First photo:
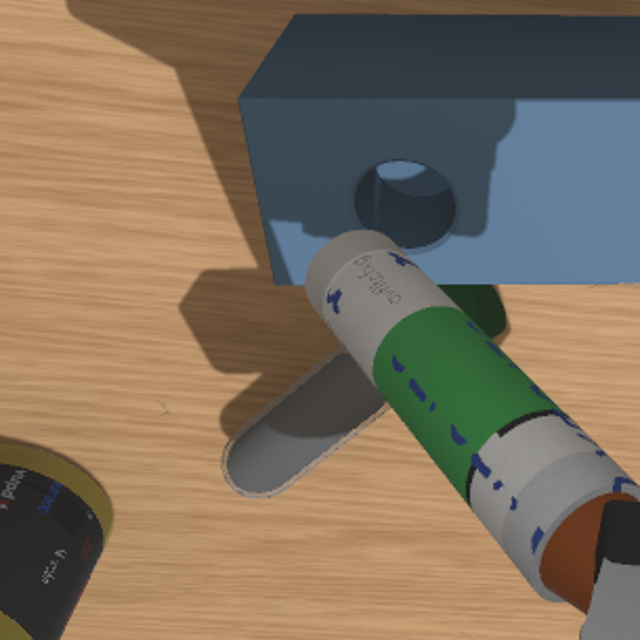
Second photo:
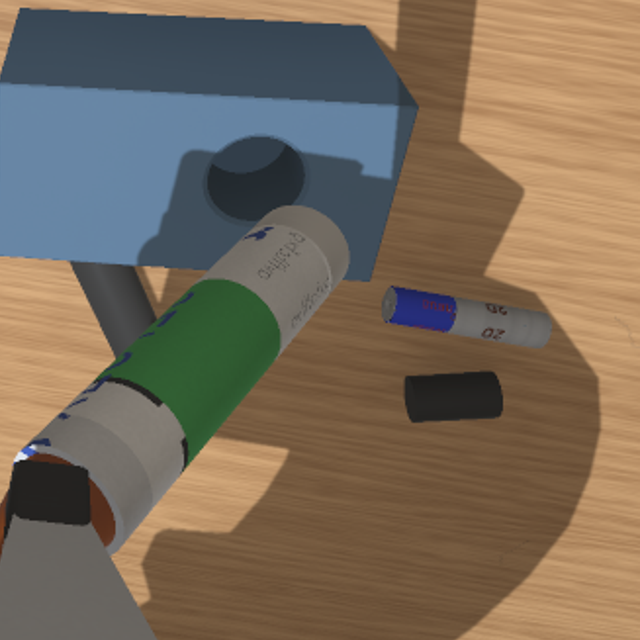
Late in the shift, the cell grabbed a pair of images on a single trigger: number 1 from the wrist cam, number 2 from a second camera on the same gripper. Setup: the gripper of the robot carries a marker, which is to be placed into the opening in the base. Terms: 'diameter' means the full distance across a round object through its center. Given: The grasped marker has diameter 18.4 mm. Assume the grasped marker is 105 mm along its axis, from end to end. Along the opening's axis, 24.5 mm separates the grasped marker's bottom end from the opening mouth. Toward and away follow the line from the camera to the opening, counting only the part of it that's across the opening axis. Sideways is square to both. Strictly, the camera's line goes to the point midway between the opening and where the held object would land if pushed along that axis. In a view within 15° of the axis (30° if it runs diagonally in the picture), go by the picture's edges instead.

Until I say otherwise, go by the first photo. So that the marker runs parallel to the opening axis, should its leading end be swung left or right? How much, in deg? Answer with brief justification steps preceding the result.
Leading end at [353, 273]
50 mm back along its center line: [485, 422]
If it were straight, that would be at [290, 469]
The difference has a component of 174.6 px right
At about 7.09 px/mm, that's 174.6 / 7.09 = 24.6 mm
Its rear end leans asin(24.6 / 50) = 29° that way, so its leading end points left
Answer: 29 degrees right
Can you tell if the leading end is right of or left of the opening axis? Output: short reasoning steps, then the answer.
Leading end at [353, 273], opening at [404, 208]
Gap along the axis ≈ 24.5 mm
Pushed straight in, it lands at [374, 207]
Its miss has a component of 29.5 px left
Scale that way ≈ 5.08 px/mm
Offset = 29.5 / 5.08 = 5.8 mm
Answer: Left
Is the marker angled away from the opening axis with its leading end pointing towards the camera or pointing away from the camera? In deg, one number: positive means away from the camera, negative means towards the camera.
14
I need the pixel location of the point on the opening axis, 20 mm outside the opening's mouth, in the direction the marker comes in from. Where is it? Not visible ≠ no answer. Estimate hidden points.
[390, 261]
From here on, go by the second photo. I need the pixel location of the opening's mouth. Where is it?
[256, 182]
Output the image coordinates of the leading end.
[303, 247]
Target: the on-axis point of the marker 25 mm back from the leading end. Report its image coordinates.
[244, 310]
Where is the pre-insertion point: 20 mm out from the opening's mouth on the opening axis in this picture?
[268, 230]
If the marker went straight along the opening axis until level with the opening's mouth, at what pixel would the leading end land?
[284, 185]
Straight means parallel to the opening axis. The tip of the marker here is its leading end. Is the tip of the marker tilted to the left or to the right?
The tip is tilted to the right.
